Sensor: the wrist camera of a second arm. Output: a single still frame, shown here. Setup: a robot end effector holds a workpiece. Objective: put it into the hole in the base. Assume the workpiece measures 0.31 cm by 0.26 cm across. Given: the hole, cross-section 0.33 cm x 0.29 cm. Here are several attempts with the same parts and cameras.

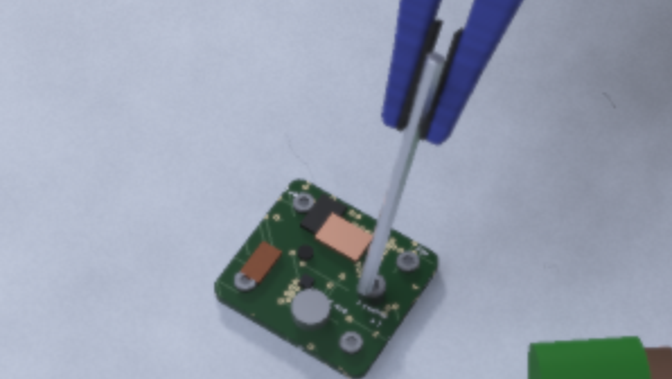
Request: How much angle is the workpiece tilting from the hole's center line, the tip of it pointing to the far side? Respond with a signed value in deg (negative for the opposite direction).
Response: -11.7

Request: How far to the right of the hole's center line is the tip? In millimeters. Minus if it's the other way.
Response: -1.5

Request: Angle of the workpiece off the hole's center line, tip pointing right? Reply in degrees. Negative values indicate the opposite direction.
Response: -7.4

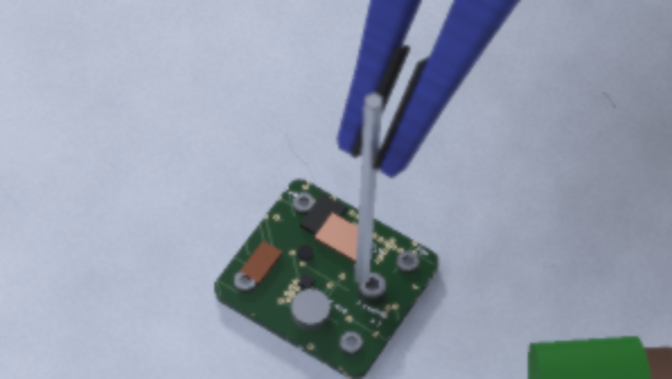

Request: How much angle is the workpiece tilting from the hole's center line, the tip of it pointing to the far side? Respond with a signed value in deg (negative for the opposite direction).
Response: +2.2

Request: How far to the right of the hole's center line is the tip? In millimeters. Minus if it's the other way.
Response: -2.1

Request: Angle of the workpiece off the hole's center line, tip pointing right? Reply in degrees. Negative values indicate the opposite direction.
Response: +0.5

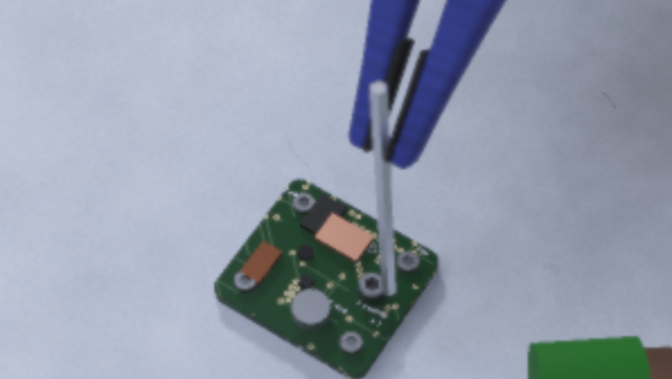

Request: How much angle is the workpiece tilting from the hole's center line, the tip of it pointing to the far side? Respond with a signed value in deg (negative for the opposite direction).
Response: -2.4

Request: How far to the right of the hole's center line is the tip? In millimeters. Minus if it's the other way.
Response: +3.5

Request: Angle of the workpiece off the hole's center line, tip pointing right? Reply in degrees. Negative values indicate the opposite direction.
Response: +5.2

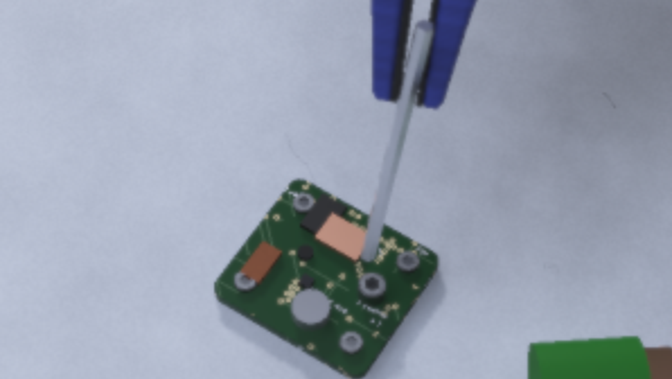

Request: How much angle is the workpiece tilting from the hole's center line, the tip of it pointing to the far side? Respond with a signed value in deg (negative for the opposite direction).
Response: -8.4

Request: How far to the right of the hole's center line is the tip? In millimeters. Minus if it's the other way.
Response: -1.4

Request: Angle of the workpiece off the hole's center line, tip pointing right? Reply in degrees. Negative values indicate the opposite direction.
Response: -5.1

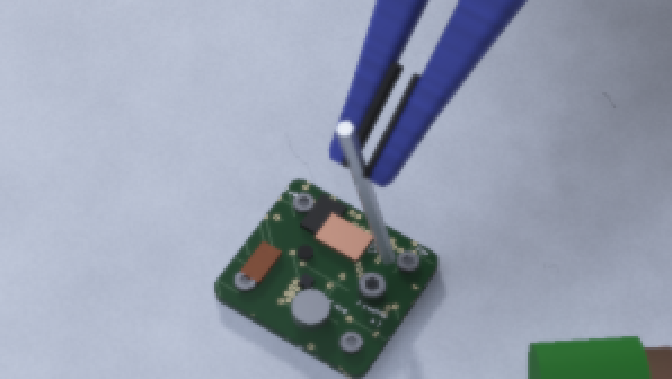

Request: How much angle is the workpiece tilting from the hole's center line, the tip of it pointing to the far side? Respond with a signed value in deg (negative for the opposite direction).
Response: +10.0

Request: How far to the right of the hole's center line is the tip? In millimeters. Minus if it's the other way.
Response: +2.6

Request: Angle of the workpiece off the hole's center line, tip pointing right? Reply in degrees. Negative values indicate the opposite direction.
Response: +8.9

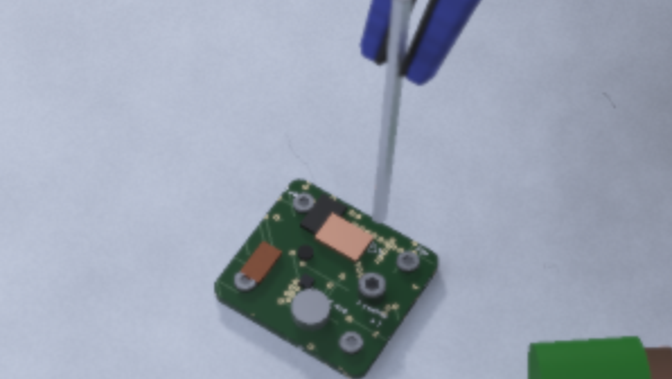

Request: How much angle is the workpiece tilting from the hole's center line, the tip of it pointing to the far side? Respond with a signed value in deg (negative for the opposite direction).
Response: 0.0

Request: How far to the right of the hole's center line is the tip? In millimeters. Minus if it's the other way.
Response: 0.0

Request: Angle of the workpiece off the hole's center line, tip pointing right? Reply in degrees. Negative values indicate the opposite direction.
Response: 0.0

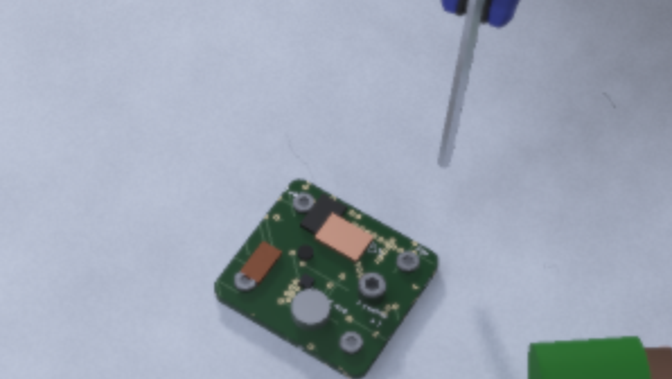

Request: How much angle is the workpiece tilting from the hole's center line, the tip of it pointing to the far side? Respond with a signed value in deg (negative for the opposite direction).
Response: -2.1

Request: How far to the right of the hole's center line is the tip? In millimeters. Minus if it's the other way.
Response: +10.8

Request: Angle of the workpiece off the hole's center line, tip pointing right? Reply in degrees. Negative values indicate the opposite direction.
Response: -0.8

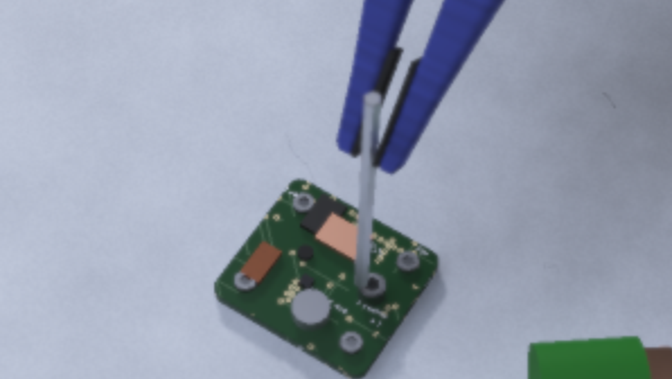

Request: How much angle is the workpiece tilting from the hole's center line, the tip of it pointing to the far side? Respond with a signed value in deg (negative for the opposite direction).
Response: -0.3

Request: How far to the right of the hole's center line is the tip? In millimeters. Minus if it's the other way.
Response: -2.2

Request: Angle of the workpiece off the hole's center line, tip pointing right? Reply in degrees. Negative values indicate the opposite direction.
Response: +0.7
